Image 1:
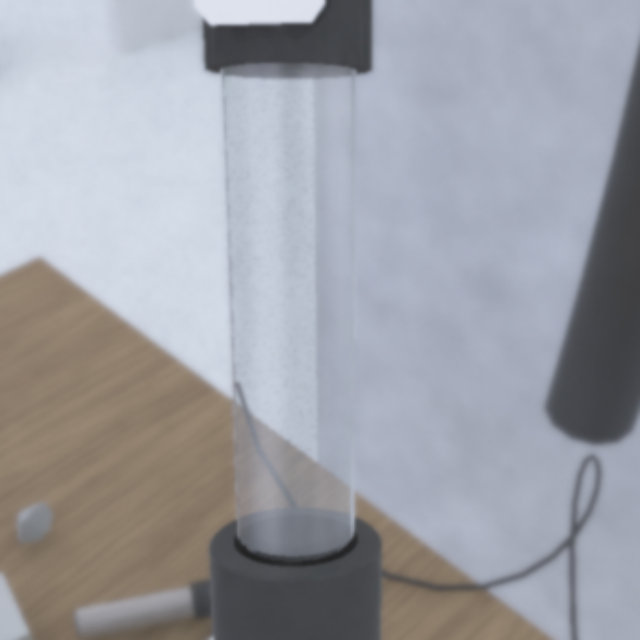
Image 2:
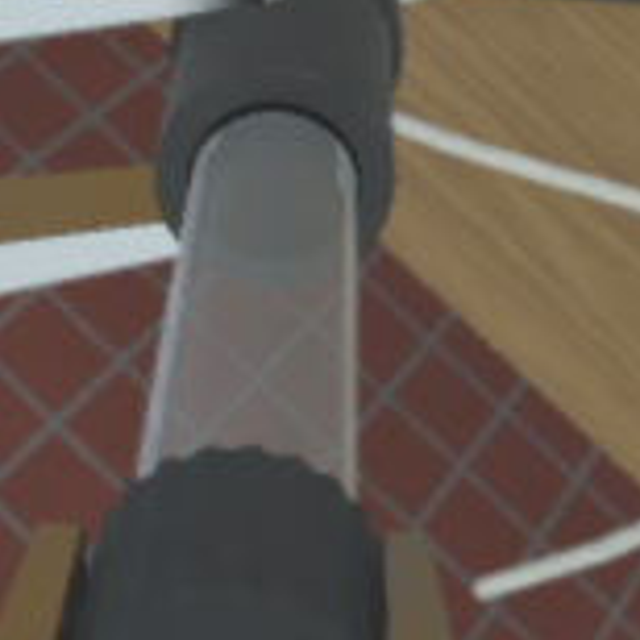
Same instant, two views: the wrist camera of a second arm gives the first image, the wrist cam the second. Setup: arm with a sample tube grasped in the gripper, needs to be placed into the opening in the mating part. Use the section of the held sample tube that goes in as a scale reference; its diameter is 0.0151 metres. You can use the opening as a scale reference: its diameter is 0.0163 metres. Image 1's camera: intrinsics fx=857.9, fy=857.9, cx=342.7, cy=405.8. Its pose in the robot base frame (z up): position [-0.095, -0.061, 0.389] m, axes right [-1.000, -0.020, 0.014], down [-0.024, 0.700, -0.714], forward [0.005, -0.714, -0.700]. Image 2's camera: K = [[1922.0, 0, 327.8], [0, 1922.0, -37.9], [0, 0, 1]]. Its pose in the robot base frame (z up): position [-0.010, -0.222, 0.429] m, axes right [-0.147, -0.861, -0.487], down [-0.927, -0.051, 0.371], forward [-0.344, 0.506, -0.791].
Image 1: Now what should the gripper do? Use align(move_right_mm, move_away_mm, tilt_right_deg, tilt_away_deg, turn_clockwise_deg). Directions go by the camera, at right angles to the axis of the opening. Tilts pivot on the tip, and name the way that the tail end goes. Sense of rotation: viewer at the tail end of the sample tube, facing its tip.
align(0.0, 0.0, 0, 0, 0)
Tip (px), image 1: (296, 537)
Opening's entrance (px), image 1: (296, 539)
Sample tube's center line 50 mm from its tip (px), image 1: (289, 136)
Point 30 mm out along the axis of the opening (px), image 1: (292, 310)
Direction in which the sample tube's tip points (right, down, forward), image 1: [0.00, 0.96, 0.27]
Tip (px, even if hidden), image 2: (274, 183)
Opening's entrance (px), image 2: (274, 182)
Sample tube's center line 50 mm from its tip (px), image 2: (244, 505)
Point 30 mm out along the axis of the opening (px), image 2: (258, 350)
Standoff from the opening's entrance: 0.2 mm
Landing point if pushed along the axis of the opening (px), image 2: (274, 182)
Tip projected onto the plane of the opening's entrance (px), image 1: (296, 539)

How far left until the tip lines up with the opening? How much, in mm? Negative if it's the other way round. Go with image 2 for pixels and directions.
0.0
